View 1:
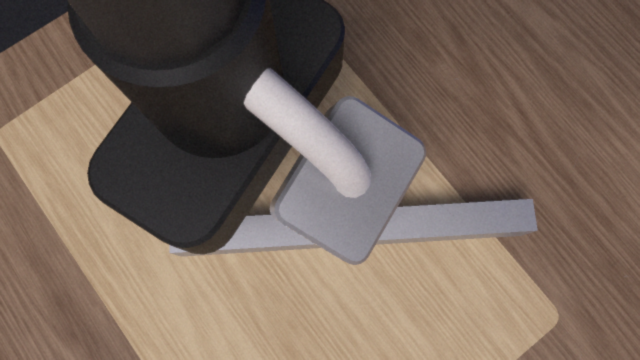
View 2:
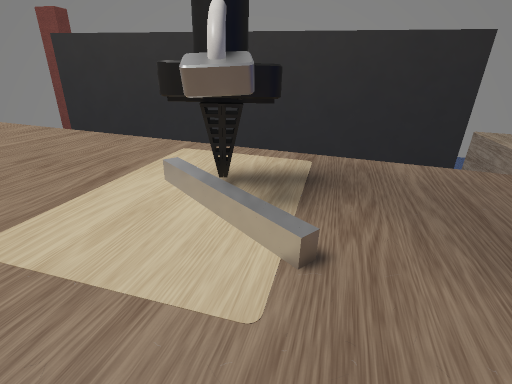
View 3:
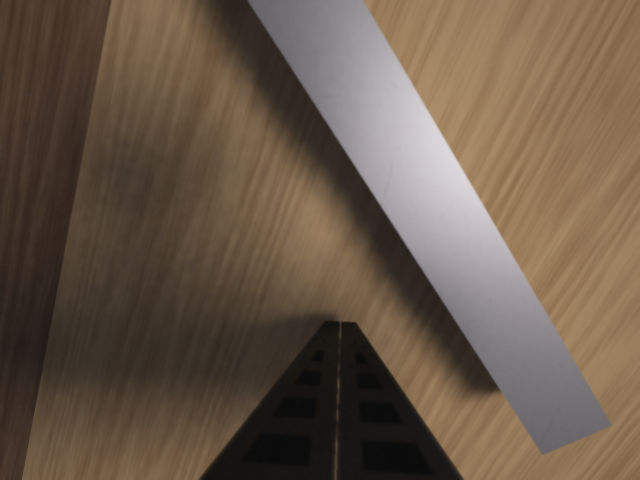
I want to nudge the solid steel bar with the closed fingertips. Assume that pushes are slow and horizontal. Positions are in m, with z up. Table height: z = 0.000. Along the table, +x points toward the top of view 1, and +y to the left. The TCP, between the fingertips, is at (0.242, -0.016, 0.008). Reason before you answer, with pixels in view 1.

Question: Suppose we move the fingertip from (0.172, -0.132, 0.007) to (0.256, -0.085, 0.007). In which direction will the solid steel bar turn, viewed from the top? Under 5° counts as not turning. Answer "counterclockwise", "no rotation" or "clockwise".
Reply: Center of mass: (351, 228)
Path: (455, 287) to (371, 148)
Looking along the push, its line passes 0.036 m right of the center of mass.
Pushing on the right turns it counterclockwise.
Answer: counterclockwise
